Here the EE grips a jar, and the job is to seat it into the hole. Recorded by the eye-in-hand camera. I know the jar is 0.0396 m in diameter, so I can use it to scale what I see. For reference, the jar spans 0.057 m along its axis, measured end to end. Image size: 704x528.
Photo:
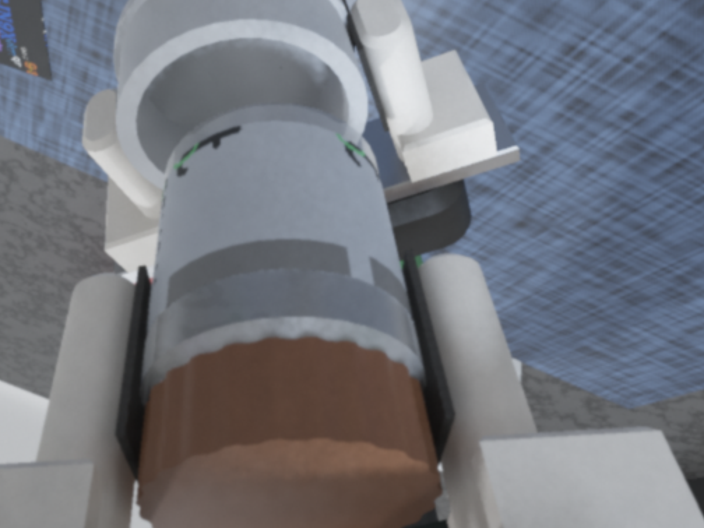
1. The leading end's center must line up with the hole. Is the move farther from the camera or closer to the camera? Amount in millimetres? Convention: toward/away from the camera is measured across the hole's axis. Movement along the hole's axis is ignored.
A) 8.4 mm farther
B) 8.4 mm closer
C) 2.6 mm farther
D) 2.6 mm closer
D

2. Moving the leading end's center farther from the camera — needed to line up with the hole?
No

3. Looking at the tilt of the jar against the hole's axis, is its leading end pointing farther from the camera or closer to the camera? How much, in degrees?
3° farther

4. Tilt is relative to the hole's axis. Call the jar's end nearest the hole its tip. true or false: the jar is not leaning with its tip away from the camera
false

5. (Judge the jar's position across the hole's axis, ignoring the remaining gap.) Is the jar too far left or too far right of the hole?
right

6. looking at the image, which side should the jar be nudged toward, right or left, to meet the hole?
left

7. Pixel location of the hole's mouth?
(244, 125)

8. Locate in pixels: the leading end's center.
(271, 178)

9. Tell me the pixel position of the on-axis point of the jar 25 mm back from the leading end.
(277, 288)

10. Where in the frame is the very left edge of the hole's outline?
(138, 140)

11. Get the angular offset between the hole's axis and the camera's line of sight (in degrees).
43

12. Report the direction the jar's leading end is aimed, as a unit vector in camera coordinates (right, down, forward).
[-0.04, -0.67, 0.74]

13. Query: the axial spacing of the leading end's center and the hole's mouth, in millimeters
12.6

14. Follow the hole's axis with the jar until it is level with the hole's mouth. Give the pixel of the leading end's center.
(263, 132)

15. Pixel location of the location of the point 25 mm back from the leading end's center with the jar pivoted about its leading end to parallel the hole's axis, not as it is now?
(288, 292)
